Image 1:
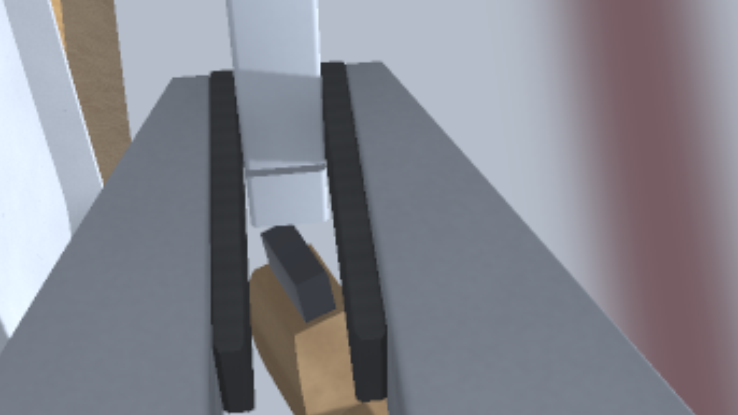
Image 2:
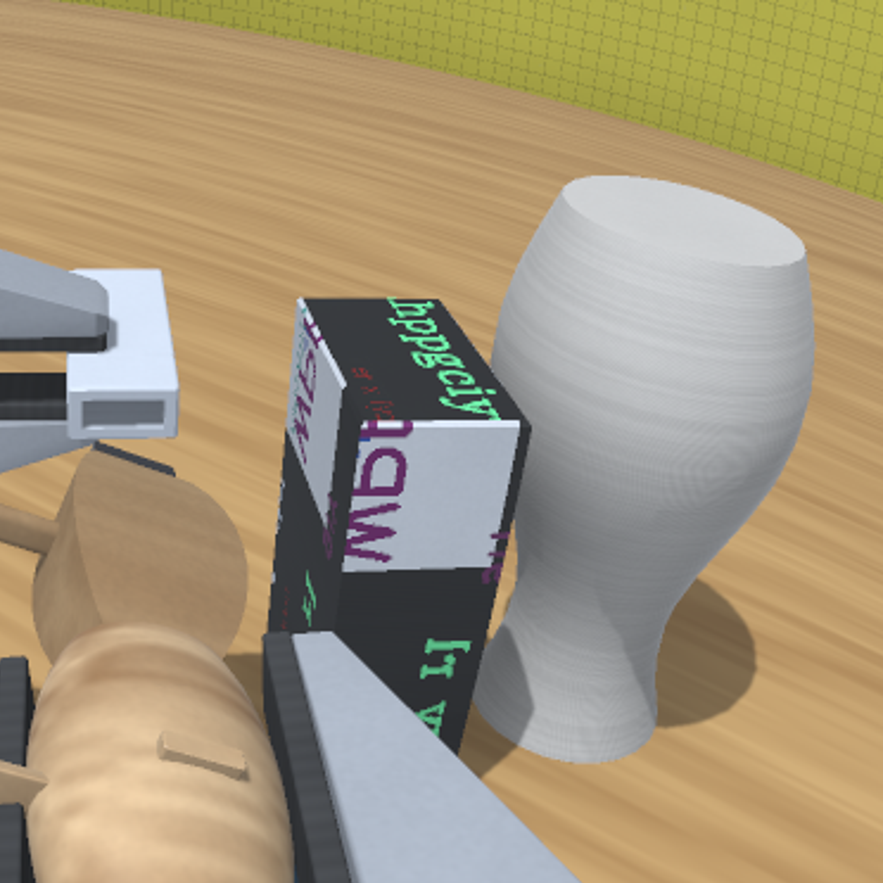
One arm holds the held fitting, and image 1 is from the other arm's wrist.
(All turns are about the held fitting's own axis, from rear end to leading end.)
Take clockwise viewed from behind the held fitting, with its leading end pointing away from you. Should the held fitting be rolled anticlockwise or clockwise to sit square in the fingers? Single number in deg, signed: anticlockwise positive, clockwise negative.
27
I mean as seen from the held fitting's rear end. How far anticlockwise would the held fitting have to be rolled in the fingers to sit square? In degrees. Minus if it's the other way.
27
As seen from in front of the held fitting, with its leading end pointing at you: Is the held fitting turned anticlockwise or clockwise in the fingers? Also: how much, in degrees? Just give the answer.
27° anticlockwise
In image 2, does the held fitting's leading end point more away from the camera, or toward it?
away
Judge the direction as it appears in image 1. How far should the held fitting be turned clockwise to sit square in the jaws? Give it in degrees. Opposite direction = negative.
27
